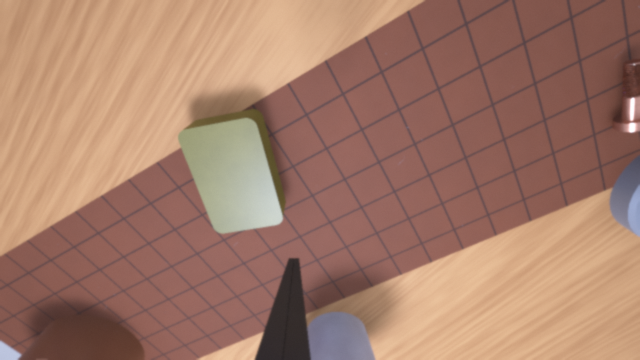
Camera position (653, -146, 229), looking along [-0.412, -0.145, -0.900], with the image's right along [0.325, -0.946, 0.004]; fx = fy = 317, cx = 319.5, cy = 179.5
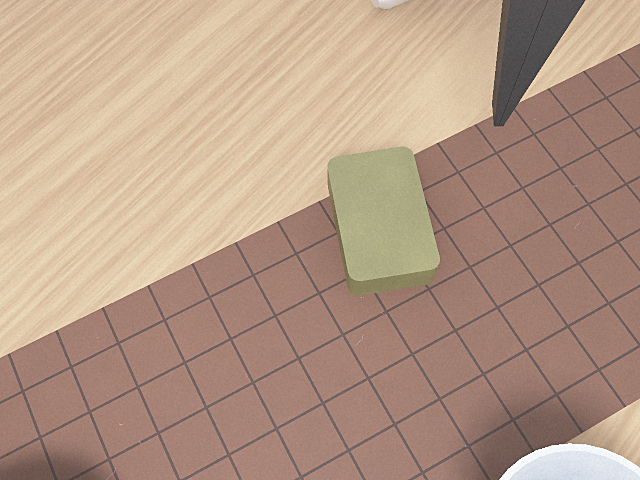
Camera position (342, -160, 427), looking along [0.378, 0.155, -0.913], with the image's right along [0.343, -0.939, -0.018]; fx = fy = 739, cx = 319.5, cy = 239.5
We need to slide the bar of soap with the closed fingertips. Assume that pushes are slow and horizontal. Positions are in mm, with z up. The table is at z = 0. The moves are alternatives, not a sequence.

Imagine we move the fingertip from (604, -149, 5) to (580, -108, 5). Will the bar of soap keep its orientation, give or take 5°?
No.

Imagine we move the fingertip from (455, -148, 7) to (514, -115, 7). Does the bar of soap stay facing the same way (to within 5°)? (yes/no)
no

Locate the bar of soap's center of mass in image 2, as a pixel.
(380, 220)

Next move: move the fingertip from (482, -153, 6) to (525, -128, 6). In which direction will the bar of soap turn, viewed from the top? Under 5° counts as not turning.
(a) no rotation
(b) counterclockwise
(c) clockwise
a

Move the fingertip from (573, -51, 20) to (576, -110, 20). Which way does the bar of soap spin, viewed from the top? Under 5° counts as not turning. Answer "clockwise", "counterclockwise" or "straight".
clockwise

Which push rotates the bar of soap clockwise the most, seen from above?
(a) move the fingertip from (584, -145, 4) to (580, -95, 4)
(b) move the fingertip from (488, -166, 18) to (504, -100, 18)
(b)
